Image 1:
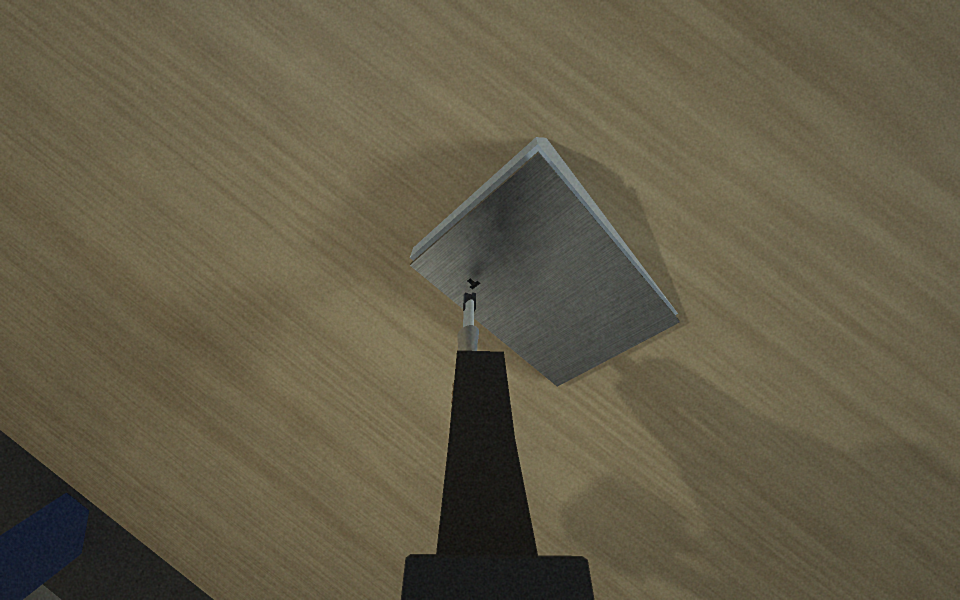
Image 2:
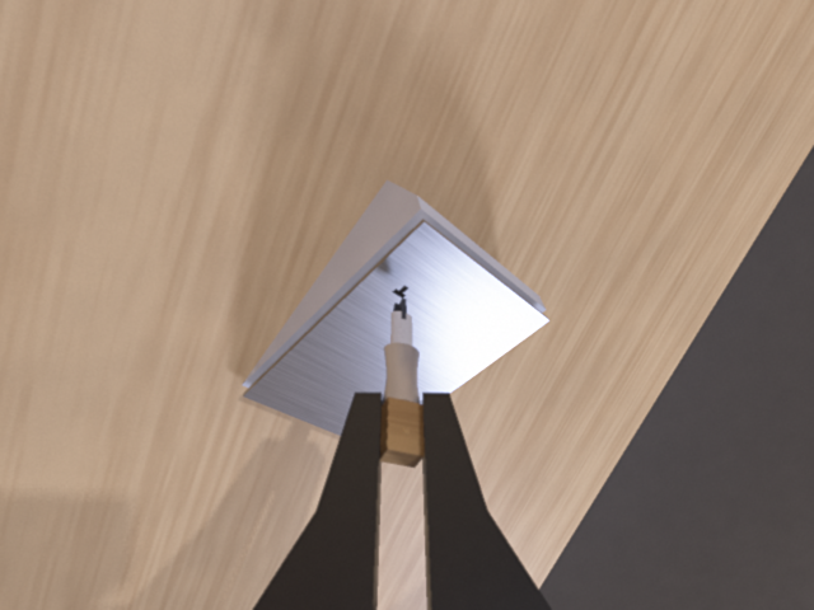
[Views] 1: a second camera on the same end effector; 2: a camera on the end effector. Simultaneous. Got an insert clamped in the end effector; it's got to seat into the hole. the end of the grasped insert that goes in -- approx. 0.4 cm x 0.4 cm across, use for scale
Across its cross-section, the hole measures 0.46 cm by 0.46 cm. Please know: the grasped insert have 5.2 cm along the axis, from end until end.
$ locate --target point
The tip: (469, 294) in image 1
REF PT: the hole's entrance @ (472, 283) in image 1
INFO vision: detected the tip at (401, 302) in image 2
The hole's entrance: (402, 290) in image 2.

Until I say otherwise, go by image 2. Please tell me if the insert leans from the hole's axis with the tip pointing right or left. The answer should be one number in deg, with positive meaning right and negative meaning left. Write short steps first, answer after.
Tip at (401, 302)
50 mm back along its center line: (401, 452)
If it were straight, that would be at (429, 444)
The difference has a component of 28.7 px left
At about 4.37 px/mm, that's 28.7 / 4.37 = 6.6 mm
Its back end leans asin(6.6 / 50) = 8° that way, so its tip points right
Answer: +8

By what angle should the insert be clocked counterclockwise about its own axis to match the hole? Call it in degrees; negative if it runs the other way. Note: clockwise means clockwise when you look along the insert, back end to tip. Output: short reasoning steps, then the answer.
Across its tip, its midline runs from (395, 300) to (407, 304)
Matched to the hole, that would run from (397, 299) to (406, 305)
So it's rolled about 23° counterclockwise
Answer: -23

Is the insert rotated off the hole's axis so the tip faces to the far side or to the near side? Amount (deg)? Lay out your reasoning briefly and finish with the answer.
Tip at (401, 302)
50 mm back along its center line: (401, 452)
If it were straight, that would be at (429, 444)
The difference has a component of 3.6 px to the far side
At about 2.41 px/mm, that's 3.6 / 2.41 = 1.5 mm
Its back end leans asin(1.5 / 50) = 2° that way, so its tip points to the near side
Answer: Near side, 2°

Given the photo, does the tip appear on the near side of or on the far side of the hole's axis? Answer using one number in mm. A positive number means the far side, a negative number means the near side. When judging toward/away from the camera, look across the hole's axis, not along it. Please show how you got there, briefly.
Image 2: tip at (401, 302), hole at (402, 290)
Image 1: tip at (469, 294), hole at (472, 283)
Let g be the gap along the axis, d the offset away from image 2's camera, and s the offset to the right in image 2
s ≈ -0.8 mm
In image 2 it looks 3.5 mm out along the axis: 0.64 g + 0.77 d = 3.5
In image 1 it looks -0.9 mm across the axis (right is positive): 0.98 d - 0.18 s = -0.9
Solving: g = 6.8 mm, d = -1.1 mm
Answer: -1.1
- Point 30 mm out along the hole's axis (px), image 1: (467, 334)
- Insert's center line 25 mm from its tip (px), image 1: (467, 346)
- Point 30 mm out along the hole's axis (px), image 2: (416, 360)
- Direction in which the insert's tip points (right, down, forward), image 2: [0.00, -0.70, 0.71]
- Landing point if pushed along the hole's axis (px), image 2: (399, 288)
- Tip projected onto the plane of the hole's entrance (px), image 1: (470, 284)
